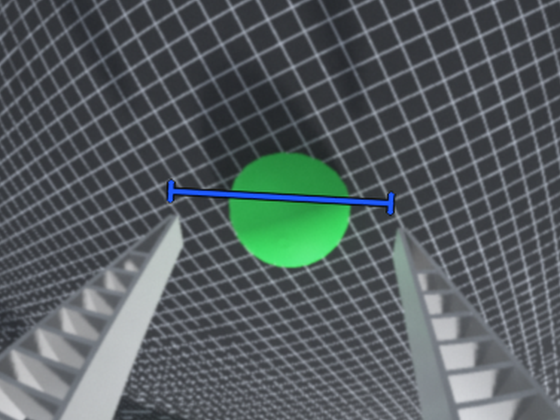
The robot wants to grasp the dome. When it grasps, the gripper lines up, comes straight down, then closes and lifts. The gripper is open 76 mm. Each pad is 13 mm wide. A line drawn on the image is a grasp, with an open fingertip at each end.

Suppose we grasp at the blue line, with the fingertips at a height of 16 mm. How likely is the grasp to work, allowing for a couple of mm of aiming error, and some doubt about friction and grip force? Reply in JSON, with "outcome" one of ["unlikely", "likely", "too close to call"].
{"outcome": "unlikely"}
